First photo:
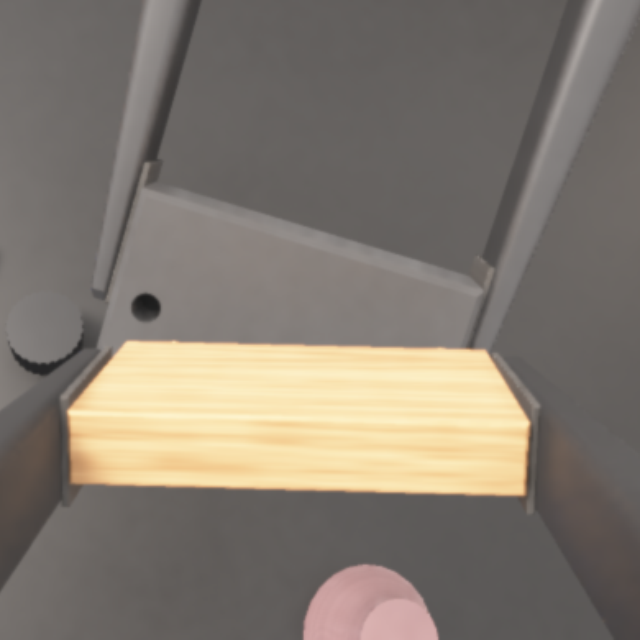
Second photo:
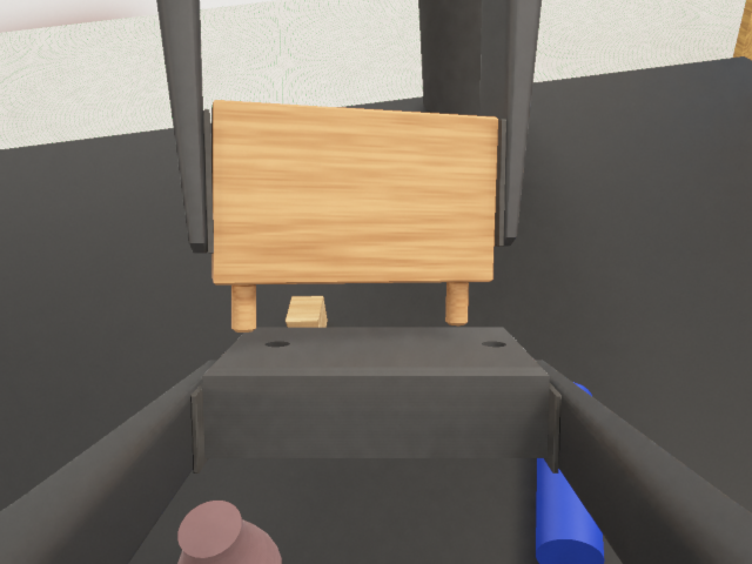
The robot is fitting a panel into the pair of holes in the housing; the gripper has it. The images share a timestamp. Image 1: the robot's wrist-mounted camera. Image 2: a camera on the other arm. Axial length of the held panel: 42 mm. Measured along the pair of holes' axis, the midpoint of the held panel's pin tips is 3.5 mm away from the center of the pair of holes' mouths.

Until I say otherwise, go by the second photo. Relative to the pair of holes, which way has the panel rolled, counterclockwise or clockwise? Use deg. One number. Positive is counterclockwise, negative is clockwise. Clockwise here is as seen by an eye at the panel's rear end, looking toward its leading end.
15.9
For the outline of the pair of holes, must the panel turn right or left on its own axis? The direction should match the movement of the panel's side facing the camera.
left
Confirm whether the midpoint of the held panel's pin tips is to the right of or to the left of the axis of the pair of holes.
left
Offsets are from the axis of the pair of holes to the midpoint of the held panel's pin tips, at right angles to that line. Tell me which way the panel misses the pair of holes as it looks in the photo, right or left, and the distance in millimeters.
Left, 6.2 millimeters
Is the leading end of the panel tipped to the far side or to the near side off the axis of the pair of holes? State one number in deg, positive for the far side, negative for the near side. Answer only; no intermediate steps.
-1.4
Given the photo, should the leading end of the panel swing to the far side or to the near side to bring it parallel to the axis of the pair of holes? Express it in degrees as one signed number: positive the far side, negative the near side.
1.4
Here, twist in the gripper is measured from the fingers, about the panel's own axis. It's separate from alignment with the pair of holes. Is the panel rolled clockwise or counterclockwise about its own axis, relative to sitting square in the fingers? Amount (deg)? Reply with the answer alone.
0.0°
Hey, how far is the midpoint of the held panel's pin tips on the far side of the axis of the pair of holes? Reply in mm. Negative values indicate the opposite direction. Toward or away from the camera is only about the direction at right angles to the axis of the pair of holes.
-0.6
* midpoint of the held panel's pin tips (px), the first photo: (306, 357)
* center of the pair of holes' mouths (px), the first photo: (270, 345)
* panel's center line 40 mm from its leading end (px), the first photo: (297, 447)
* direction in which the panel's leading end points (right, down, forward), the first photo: [0.02, -0.14, 0.99]
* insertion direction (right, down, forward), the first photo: [-0.01, -0.12, 0.99]
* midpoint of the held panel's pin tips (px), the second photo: (355, 327)
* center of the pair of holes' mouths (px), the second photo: (385, 344)
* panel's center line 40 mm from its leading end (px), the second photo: (358, 123)
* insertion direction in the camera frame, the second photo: [0.00, 0.99, 0.12]
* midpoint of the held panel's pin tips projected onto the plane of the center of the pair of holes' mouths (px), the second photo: (355, 344)
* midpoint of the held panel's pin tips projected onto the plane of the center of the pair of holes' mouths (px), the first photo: (306, 351)
